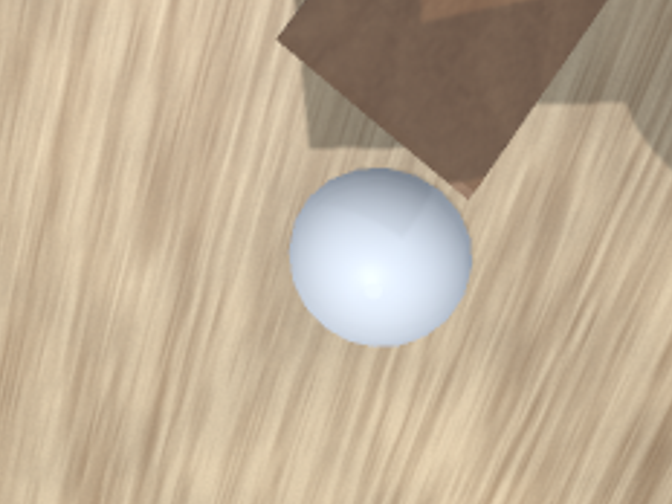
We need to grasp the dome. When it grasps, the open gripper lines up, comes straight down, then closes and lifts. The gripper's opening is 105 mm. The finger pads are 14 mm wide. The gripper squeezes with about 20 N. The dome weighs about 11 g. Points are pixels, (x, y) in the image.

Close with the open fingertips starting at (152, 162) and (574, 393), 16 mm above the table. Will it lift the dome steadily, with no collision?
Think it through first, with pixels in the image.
Way in: clear.
The fingers overlap it by 5 mm from their tips.
They meet a corner or a slope.
That's too steep for friction to hold.
Answer: No
